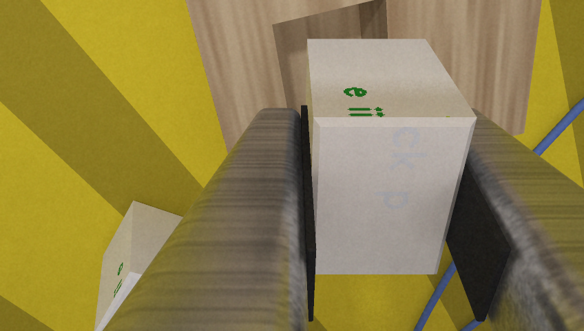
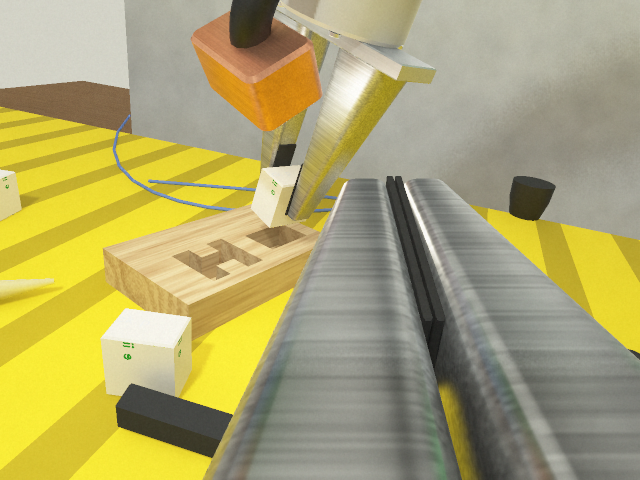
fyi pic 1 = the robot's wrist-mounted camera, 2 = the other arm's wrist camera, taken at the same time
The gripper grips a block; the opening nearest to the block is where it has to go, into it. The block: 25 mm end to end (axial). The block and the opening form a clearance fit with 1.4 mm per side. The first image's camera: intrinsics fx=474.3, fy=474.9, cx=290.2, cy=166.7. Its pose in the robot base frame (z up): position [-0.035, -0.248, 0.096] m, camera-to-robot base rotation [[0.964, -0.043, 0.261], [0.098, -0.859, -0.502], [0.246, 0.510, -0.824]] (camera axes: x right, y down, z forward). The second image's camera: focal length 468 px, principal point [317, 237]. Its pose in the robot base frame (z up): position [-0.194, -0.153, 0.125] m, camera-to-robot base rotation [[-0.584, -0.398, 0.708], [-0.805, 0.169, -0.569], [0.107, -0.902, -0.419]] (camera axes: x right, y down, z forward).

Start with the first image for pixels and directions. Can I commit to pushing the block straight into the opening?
No. Swing the block's rear end 14° to the right and 3° toward the top of the picture, pivoting on its leading end. Twist it 9° anticlockwise, as seen from its rear end. Then guide it straight in.
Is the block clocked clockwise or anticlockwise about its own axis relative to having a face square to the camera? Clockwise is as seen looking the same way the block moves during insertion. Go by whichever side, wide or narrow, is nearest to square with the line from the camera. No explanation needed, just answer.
Clockwise
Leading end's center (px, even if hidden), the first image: [358, 109]
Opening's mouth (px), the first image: [338, 84]
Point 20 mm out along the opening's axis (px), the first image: [382, 133]
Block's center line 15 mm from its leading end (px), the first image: [371, 161]
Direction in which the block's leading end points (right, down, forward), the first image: [0.00, -0.57, 0.82]
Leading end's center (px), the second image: [278, 216]
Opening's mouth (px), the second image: [276, 235]
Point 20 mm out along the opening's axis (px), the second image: [279, 200]
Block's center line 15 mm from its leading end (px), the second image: [286, 191]
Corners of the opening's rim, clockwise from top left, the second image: [244, 235], [279, 223], [306, 235], [272, 249]
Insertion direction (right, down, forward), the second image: [-0.11, 0.90, 0.42]
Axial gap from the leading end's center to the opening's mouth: 11.6 mm
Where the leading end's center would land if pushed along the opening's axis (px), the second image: [276, 236]
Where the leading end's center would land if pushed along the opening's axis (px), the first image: [335, 83]
